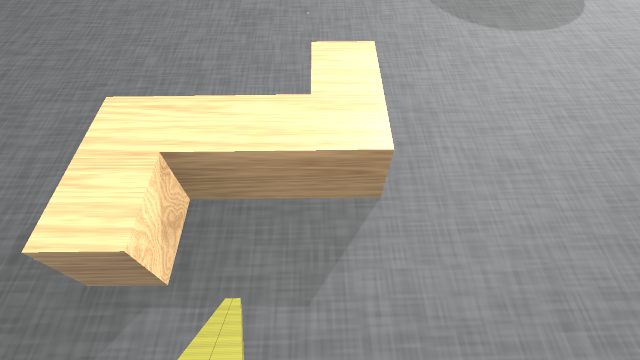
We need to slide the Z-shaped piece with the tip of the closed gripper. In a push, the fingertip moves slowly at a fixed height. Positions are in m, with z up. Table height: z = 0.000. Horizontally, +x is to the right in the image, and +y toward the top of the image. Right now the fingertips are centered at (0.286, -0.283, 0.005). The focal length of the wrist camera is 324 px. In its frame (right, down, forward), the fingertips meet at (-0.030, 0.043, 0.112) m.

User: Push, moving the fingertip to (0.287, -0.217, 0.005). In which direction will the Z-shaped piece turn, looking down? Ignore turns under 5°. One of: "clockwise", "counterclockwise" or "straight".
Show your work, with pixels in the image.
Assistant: The push goes from (234, 303) to (257, 154).
In the image, it goes mostly up.
The center of mass is at (248, 148). Projected to the push's height, it's at (253, 165).
The push's line passes through the center of mass.
Pushing up, through the center of mass, slides it with almost no turn.
Answer: straight

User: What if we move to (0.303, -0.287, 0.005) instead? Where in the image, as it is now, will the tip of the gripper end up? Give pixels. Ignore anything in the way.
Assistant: (281, 313)

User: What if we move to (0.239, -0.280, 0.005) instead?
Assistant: (103, 294)

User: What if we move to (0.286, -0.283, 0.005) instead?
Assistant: (235, 303)
